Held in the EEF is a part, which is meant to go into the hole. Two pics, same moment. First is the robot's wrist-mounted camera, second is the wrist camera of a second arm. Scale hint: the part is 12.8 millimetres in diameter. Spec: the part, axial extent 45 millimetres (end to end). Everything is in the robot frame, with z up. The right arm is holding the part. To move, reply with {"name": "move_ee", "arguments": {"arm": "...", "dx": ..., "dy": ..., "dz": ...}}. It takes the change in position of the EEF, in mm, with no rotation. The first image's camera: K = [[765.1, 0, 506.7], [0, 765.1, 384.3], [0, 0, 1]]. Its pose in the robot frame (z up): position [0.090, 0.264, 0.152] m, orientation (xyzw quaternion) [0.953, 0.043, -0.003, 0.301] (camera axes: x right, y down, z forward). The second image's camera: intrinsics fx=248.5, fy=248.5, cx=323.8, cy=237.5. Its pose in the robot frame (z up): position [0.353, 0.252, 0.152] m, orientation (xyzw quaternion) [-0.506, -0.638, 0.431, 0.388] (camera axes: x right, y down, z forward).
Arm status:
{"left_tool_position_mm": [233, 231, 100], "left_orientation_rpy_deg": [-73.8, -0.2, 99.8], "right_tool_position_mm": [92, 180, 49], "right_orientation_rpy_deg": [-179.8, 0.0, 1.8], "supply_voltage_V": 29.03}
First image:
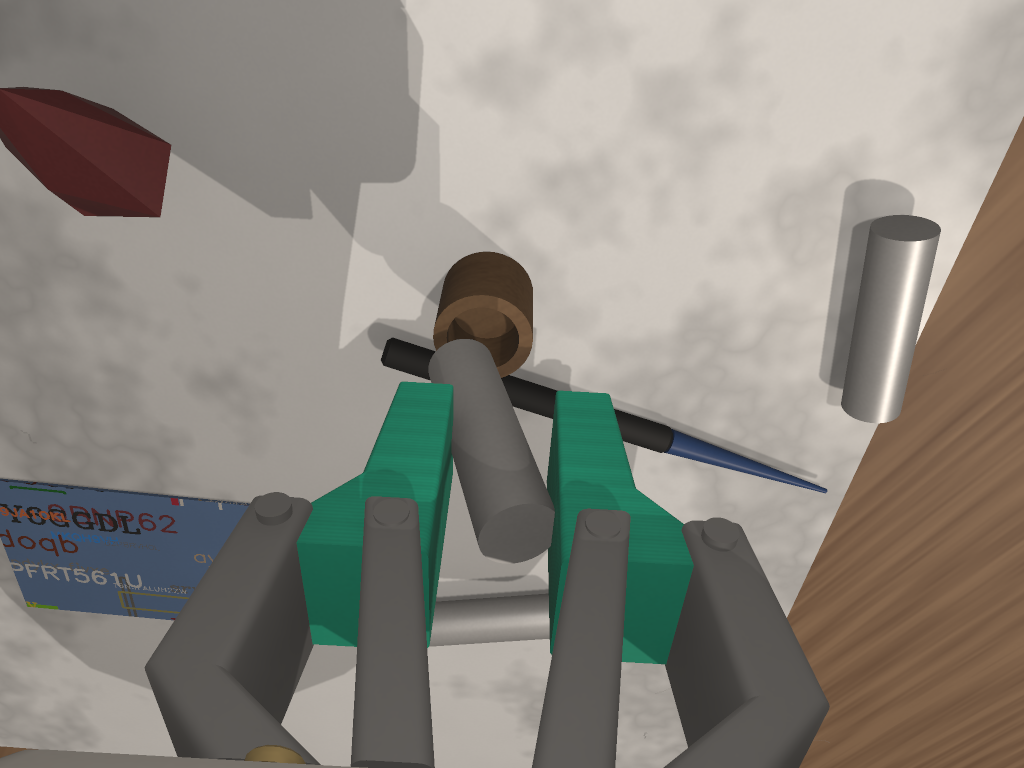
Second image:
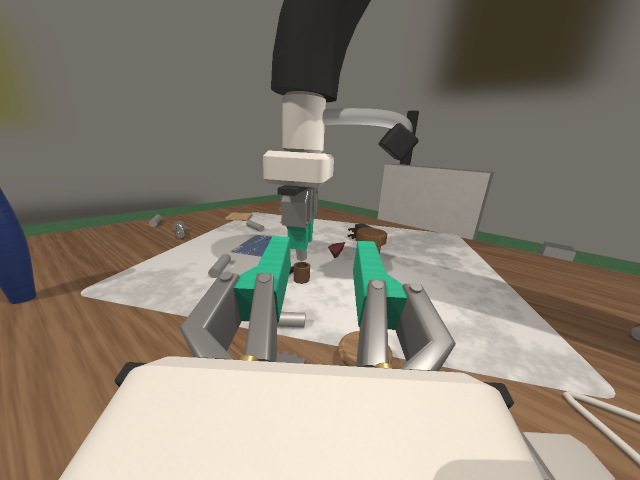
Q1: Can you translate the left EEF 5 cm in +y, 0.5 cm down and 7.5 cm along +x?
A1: {"name": "move_ee", "arguments": {"arm": "left", "dx": 75, "dy": 50, "dz": -5}}

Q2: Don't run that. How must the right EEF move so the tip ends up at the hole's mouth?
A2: {"name": "move_ee", "arguments": {"arm": "right", "dx": 4, "dy": 1, "dz": -8}}
